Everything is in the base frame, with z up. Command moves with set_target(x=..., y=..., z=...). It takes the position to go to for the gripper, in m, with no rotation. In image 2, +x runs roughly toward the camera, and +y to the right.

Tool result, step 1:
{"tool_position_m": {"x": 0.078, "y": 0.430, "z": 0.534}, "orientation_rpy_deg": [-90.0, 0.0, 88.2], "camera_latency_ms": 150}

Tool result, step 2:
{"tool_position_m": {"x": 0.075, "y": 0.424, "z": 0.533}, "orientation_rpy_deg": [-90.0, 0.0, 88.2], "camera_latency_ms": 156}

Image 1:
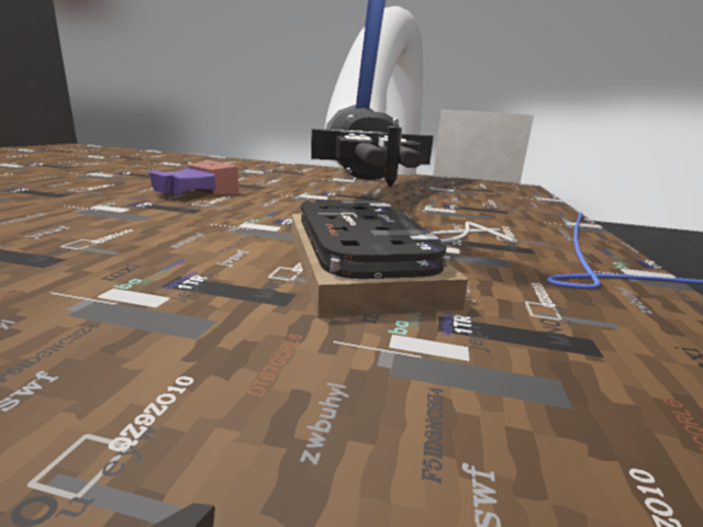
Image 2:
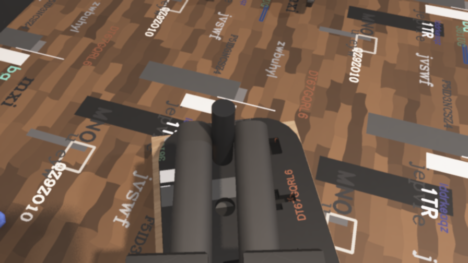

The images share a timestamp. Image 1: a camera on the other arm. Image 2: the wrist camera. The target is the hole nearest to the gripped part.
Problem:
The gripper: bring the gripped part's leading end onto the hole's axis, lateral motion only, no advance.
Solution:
set_target(x=0.081, y=0.425, z=0.533)
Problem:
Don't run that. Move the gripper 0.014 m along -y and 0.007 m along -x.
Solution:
set_target(x=0.068, y=0.410, z=0.533)
